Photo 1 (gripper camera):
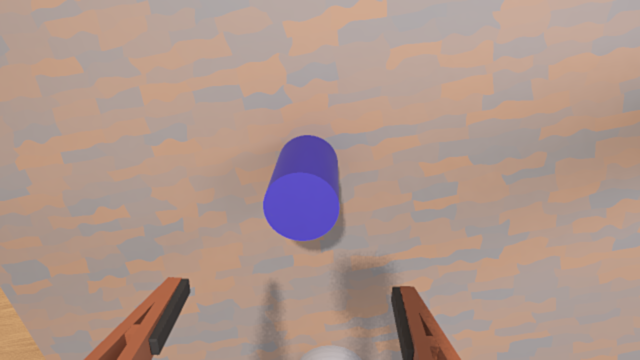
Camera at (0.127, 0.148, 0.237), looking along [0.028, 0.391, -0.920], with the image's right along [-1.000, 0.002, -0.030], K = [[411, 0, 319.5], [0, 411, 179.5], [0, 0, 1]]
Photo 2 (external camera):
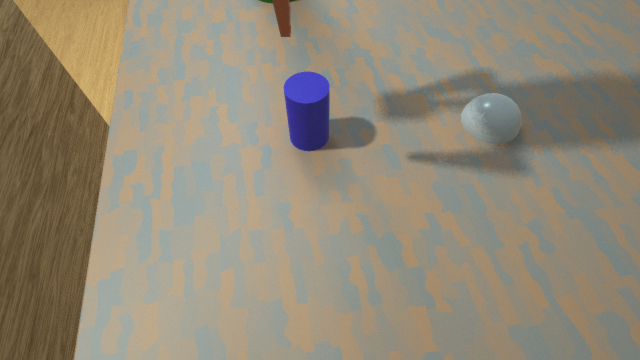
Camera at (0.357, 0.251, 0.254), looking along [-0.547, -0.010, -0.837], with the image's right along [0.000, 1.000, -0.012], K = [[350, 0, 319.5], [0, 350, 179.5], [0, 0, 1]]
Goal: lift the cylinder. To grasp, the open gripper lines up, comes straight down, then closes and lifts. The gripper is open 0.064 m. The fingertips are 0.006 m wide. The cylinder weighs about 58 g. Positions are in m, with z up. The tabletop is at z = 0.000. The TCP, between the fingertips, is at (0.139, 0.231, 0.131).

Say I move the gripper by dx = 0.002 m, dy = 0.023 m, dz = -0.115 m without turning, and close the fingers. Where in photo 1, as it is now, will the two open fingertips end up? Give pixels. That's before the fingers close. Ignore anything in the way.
(252, 196) and (359, 200)

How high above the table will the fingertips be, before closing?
0.016 m

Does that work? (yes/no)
no

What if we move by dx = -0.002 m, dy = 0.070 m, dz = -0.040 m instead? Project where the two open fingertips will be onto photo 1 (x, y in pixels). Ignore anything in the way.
(239, 354) and (375, 359)

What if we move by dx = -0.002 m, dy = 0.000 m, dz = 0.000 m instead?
(195, 285) and (396, 292)

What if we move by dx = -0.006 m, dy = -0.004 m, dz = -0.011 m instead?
(216, 254) and (405, 261)
